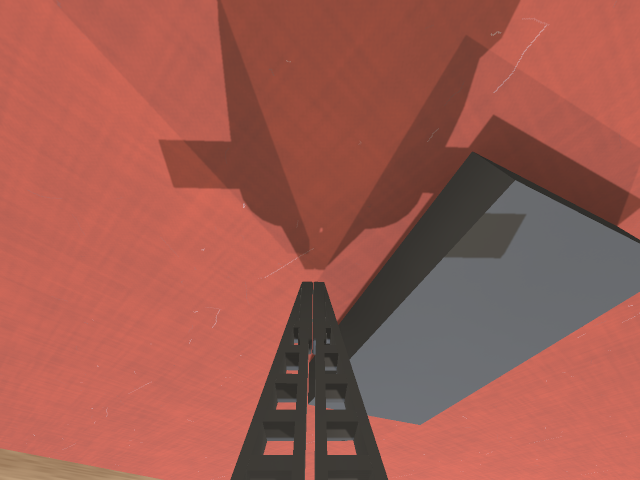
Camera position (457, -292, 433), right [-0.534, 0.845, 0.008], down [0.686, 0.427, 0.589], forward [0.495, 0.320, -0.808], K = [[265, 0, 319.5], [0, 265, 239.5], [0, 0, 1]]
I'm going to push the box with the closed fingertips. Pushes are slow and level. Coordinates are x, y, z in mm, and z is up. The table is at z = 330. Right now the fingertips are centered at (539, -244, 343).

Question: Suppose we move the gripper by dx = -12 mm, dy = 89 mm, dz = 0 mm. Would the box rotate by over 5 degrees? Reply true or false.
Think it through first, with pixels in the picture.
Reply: The push goes from (313, 288) to (456, 333).
In the picture, it goes mostly right.
The center of mass is at (438, 329).
The push's line passes through the center of mass.
Pushing right, through the center of mass, slides it with almost no turn.
Answer: false

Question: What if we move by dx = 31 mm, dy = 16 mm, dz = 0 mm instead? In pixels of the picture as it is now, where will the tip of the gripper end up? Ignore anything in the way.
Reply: (308, 331)

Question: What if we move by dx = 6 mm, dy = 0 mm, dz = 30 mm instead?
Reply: (303, 352)

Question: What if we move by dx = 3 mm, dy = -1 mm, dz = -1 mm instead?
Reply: (308, 289)
